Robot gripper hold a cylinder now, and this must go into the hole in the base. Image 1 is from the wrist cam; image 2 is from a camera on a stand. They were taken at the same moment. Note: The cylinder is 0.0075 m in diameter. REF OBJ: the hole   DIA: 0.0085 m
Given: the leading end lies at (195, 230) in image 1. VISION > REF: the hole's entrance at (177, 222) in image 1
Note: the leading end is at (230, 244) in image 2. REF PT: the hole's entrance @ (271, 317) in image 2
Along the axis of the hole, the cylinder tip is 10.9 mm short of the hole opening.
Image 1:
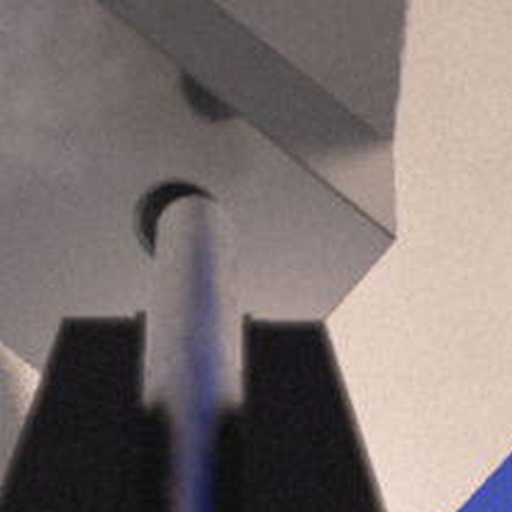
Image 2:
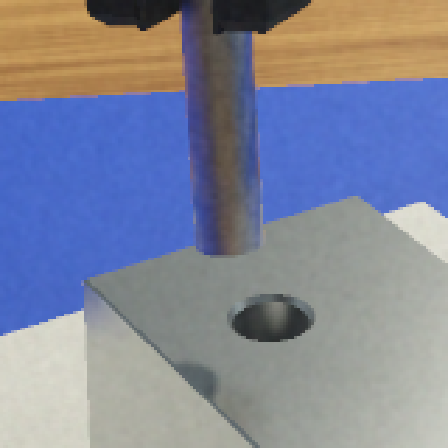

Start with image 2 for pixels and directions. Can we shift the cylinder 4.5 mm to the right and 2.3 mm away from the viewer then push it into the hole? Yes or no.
No. Swing the cylinder's back end 3 deg to the right and 11 deg toward the viewer, pivoting on its leading end. Then make that move, and guide it straight in.
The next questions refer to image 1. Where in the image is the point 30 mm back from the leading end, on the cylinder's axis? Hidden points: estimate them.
(191, 446)
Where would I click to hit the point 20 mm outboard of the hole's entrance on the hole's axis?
(146, 308)
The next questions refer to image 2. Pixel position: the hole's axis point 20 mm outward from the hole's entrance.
(271, 159)
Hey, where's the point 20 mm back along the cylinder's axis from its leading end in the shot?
(219, 66)
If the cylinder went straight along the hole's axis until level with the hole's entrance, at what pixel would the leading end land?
(230, 329)
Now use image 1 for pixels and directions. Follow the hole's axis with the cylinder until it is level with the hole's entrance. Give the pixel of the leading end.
(209, 189)
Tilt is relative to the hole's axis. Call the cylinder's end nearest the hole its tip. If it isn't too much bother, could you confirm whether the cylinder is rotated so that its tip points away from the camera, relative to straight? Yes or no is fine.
No
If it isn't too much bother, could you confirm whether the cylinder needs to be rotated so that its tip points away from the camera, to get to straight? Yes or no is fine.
Yes
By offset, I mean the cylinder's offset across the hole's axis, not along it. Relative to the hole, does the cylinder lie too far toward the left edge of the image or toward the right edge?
It lies too far toward the right edge.
